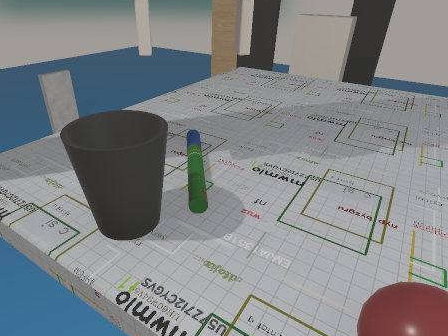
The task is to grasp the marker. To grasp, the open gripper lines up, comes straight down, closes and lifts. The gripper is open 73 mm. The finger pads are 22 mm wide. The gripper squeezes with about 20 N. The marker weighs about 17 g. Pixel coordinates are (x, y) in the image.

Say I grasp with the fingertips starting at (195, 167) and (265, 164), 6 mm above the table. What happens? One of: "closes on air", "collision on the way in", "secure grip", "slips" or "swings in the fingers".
collision on the way in
